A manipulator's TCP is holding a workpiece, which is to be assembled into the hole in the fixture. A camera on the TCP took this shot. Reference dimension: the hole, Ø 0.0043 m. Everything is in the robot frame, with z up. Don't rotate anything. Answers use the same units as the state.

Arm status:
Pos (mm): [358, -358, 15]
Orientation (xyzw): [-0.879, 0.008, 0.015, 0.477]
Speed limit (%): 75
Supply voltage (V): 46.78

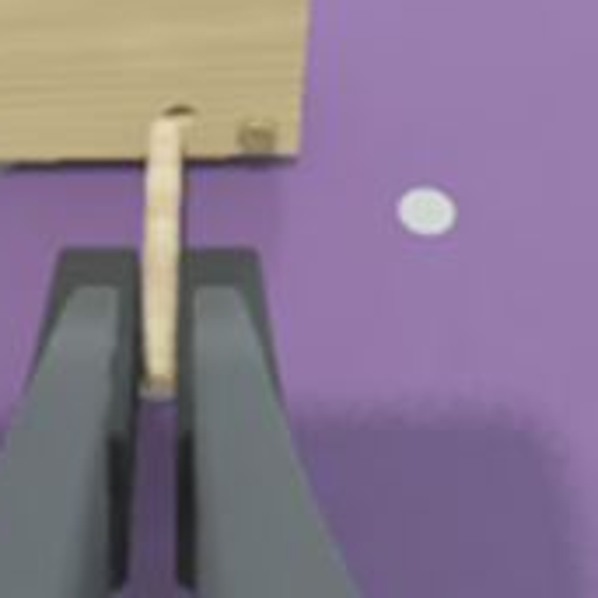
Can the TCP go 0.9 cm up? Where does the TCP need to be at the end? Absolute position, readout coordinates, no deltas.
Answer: [358, -358, 24]
